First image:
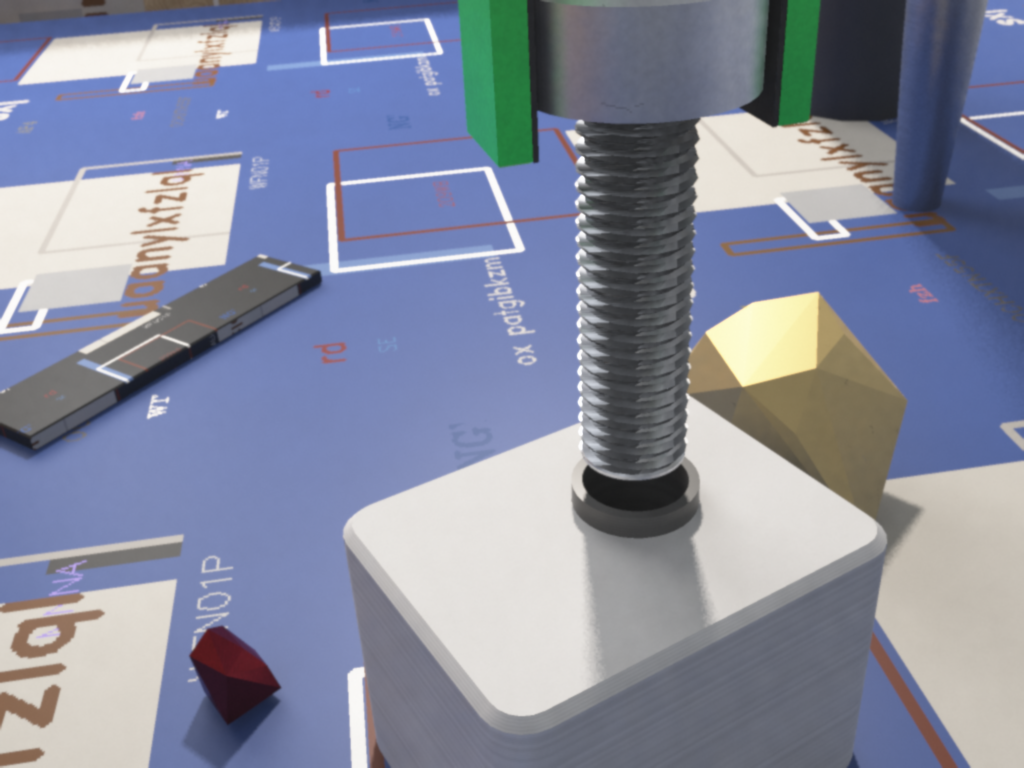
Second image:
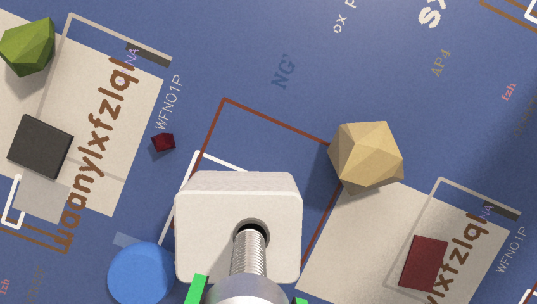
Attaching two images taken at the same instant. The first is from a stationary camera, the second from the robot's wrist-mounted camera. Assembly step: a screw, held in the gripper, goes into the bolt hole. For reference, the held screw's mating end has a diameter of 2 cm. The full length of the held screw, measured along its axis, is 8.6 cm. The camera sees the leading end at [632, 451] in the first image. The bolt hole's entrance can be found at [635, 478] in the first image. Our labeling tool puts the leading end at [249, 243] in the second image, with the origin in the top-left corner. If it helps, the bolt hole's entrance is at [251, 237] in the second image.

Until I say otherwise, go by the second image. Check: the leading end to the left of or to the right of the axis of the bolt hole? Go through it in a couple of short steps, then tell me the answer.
Leading end at [249, 243], bolt hole at [251, 237]
Gap along the axis ≈ 6.7 mm
Pushed straight in, it lands at [249, 238]
Its miss has a component of 1.4 px to the left
Scale that way ≈ 1.54 px/mm
Offset = 1.4 / 1.54 = 0.9 mm
So: Left
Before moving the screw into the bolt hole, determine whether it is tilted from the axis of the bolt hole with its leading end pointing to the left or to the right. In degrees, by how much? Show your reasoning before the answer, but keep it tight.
Leading end at [249, 243]
50 mm back along its center line: [247, 289]
If it were straight, that would be at [246, 289]
The difference has a component of 0.7 px to the right
At about 2.11 px/mm, that's 0.7 / 2.11 = 0.3 mm
Its rear end leans asin(0.3 / 50) = 0° that way
So: 0 degrees
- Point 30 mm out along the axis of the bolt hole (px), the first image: [636, 340]
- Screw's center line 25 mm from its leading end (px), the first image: [634, 333]
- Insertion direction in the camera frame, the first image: [0.05, 0.85, 0.52]
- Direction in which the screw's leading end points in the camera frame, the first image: [0.05, 0.86, 0.51]
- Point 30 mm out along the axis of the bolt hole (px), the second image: [249, 261]
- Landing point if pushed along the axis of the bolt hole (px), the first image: [632, 480]
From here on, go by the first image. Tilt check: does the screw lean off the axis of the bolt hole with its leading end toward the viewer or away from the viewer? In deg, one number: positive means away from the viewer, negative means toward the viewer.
-1
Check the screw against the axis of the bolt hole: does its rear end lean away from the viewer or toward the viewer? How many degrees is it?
1 degree away
